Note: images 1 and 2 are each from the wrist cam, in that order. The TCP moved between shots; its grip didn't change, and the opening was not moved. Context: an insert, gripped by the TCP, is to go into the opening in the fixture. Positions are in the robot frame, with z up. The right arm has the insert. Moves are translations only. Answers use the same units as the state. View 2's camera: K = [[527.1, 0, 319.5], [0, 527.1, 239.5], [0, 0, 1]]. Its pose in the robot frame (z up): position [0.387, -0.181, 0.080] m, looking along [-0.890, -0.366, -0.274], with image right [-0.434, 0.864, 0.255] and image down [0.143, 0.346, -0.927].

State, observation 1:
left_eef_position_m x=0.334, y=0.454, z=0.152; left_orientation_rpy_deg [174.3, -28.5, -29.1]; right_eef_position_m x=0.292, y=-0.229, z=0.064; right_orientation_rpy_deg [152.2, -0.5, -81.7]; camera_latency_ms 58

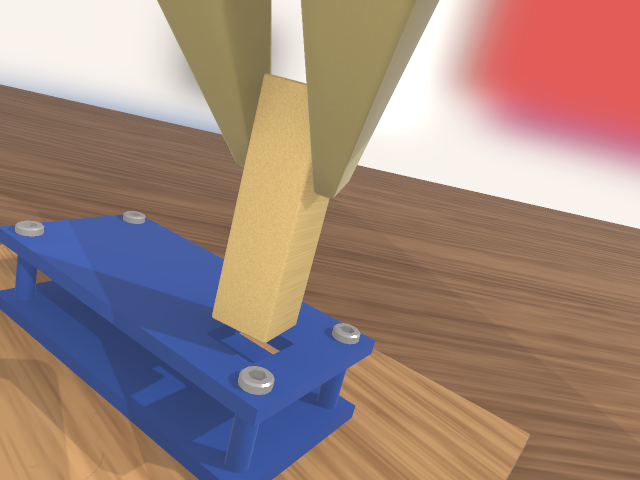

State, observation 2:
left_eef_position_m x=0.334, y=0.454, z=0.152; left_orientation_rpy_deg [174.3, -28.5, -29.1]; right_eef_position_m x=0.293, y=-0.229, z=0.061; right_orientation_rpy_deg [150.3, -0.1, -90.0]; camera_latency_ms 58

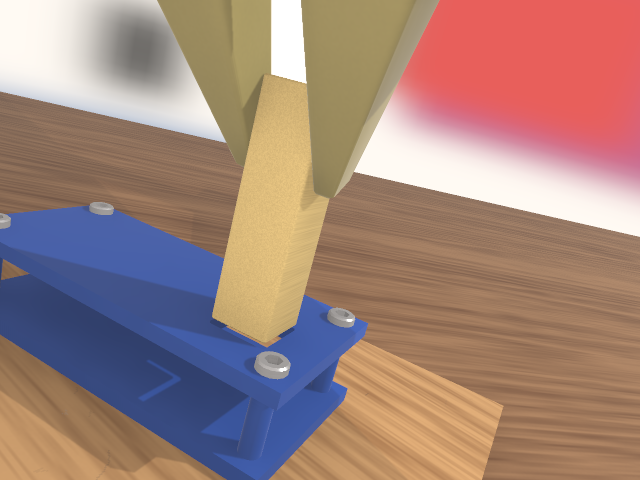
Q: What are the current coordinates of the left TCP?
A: x=0.334, y=0.454, z=0.152
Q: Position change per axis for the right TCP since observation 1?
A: x=0.001, y=0.000, z=-0.003
